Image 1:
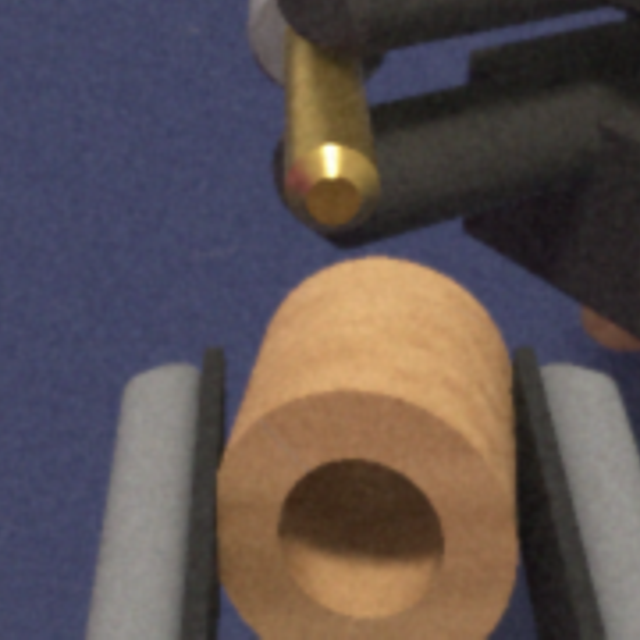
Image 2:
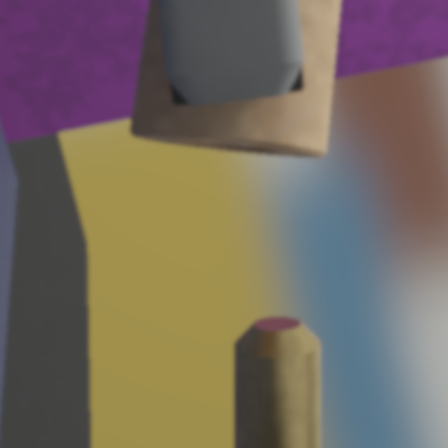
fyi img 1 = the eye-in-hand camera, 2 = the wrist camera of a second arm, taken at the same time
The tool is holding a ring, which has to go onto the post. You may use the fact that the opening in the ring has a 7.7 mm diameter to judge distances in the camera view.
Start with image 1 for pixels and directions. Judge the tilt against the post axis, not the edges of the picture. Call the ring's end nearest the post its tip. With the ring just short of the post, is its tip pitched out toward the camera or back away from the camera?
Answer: Back away from the camera
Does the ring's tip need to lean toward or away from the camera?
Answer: It needs to lean toward the camera.
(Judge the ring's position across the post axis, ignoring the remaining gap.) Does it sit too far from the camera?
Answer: Yes.
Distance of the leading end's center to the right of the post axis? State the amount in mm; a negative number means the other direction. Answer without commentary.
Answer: 2
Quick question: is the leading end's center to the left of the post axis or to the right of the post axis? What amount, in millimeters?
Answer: right, 2 mm
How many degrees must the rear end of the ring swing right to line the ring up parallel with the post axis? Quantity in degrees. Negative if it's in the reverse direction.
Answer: 9
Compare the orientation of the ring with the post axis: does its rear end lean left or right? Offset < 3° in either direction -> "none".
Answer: left
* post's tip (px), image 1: (333, 200)
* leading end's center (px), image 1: (385, 378)
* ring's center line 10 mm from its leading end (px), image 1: (368, 484)
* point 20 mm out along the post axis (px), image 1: (350, 399)
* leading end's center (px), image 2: (227, 147)
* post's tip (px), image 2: (277, 323)
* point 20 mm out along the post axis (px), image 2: (277, 51)
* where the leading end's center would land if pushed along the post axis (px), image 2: (226, 335)
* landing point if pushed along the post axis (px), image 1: (369, 251)
